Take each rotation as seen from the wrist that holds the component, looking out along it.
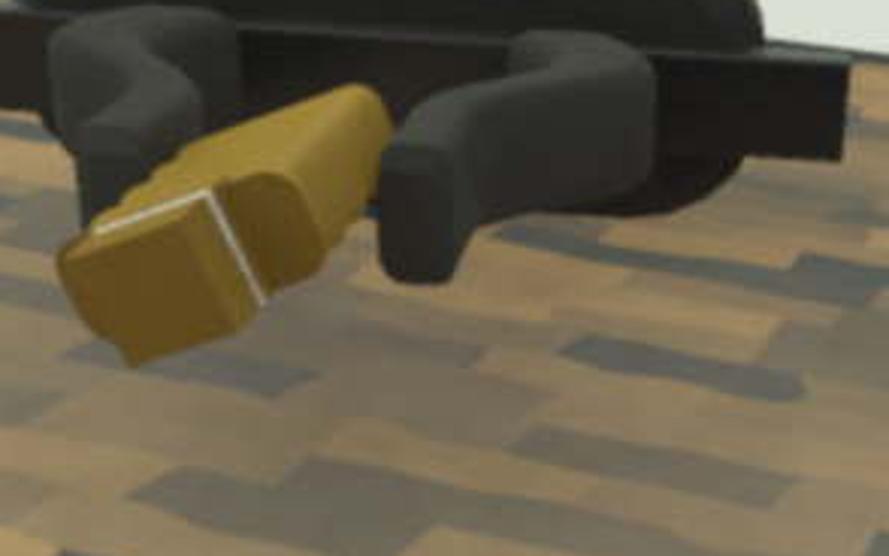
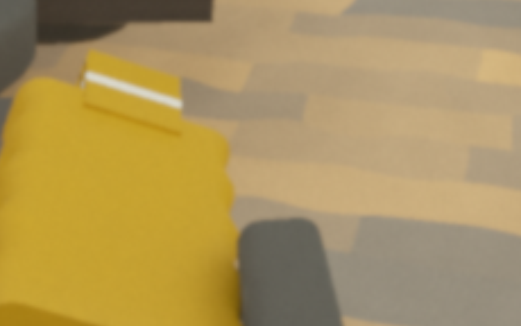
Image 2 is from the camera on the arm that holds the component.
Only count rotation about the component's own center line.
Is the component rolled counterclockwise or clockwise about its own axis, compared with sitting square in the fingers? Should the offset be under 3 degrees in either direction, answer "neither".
clockwise
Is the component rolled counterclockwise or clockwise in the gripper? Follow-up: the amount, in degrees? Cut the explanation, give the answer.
clockwise, 23.2 degrees
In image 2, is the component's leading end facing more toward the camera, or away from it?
away
